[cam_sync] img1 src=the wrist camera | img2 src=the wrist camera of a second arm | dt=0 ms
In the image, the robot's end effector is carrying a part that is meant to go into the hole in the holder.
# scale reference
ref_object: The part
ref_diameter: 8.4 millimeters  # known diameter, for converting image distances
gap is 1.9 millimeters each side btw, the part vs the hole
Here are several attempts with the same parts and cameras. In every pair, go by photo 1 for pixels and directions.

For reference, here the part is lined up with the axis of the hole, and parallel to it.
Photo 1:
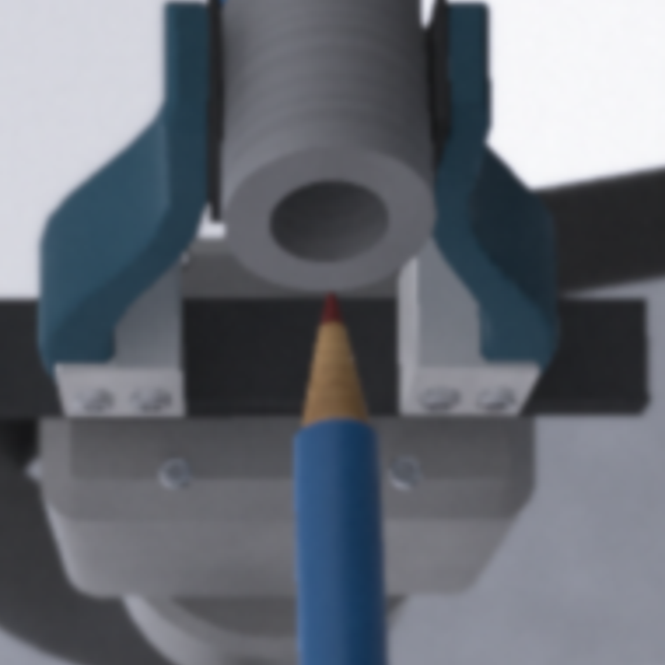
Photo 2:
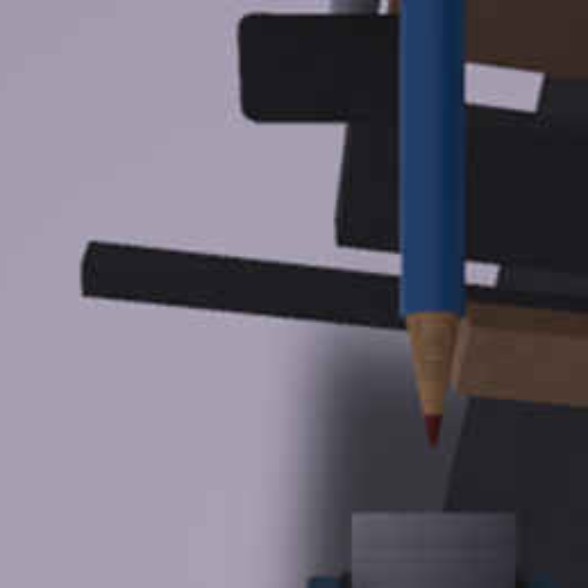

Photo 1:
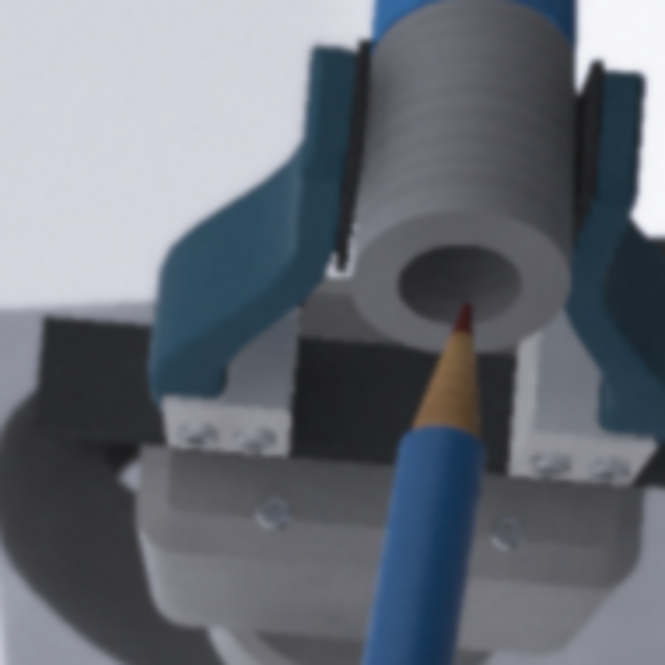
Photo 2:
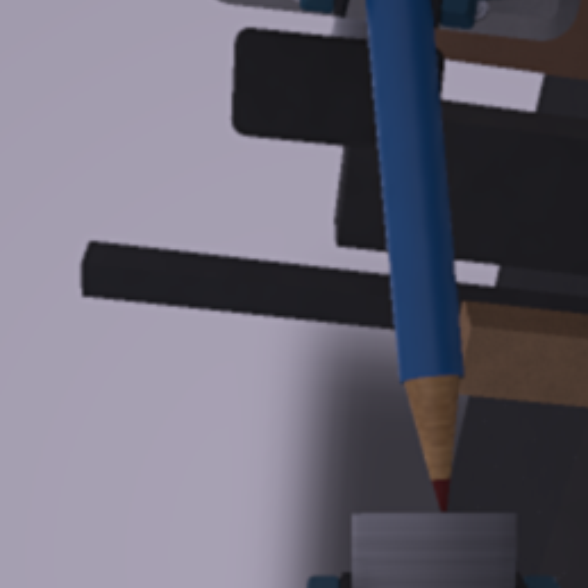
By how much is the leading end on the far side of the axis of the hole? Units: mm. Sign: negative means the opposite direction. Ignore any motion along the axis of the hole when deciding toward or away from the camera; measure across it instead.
2.6

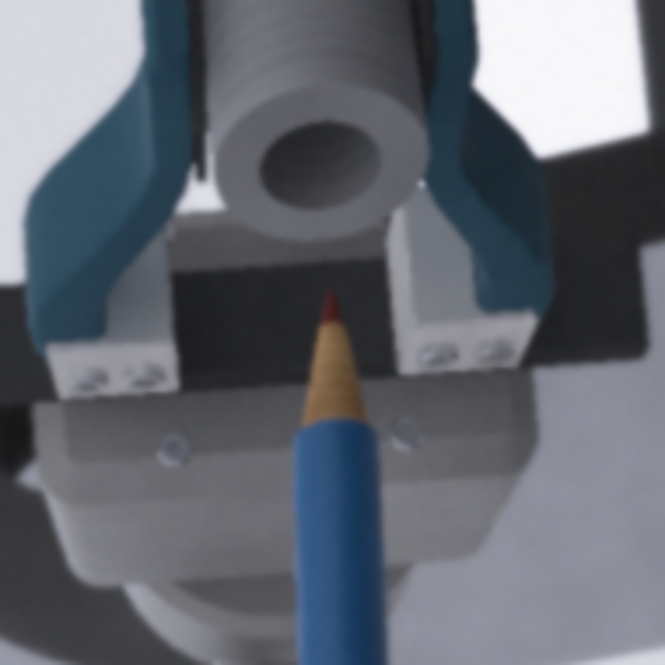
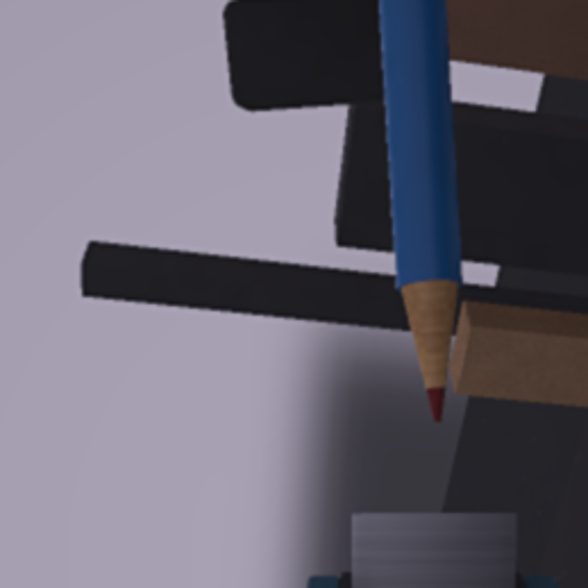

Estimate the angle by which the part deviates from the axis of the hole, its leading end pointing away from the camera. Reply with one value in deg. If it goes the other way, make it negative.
0

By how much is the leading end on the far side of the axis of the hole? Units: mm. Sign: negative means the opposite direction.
4.6

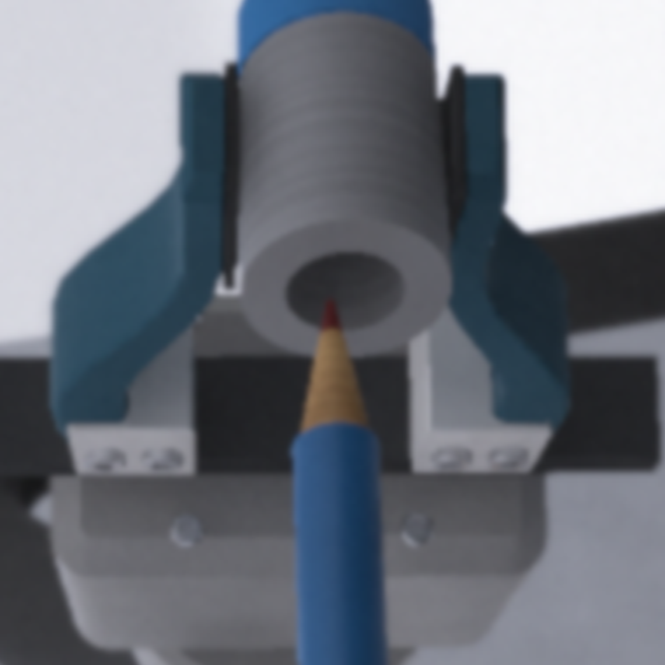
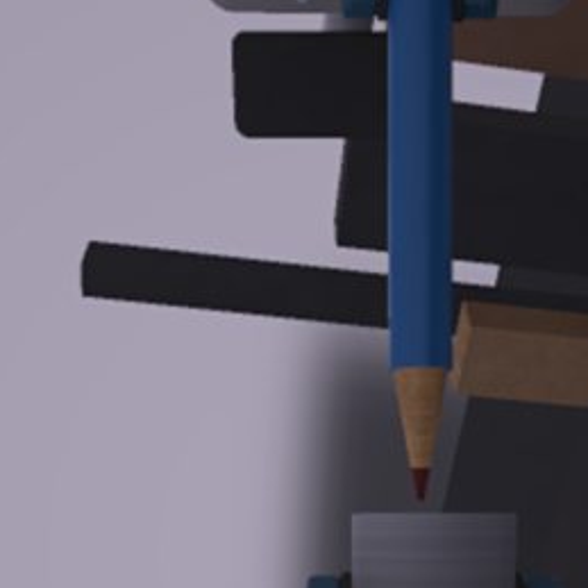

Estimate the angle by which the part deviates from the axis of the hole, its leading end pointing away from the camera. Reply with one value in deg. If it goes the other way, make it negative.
0

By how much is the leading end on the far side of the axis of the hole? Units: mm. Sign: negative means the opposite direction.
-1.0

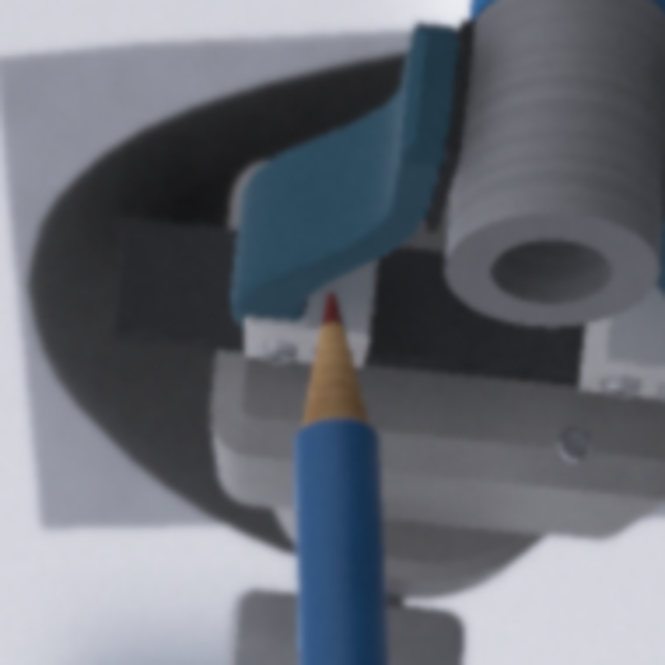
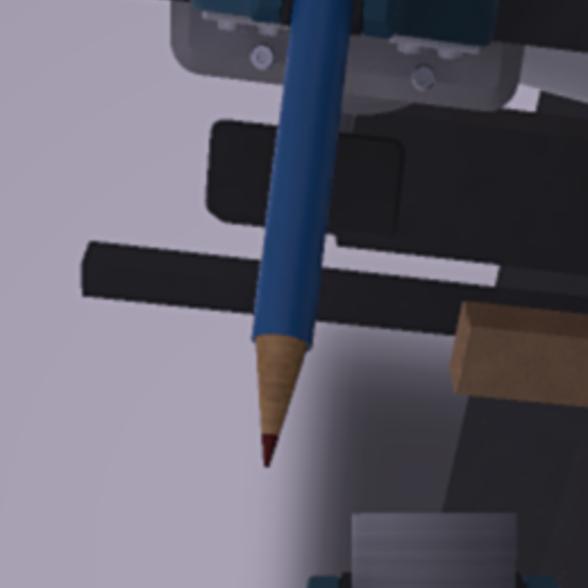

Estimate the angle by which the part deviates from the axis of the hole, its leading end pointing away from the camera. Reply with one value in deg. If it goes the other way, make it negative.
8

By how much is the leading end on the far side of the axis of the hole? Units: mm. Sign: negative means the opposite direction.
-4.3
